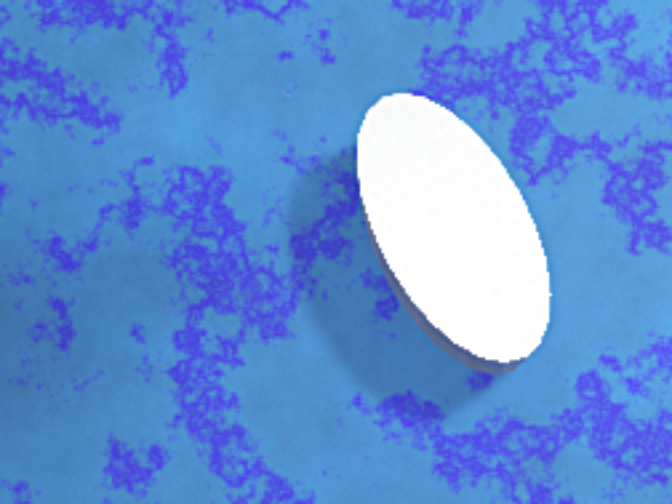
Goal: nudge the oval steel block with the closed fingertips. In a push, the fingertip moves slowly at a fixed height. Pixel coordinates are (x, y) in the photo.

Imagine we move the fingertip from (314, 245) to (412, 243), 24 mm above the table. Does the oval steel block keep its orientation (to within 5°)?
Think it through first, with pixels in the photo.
In the photo, it goes mostly right.
The center of mass is at (451, 239).
The push's line passes through the center of mass.
Pushing right, through the center of mass, slides it with almost no turn.
Answer: Yes
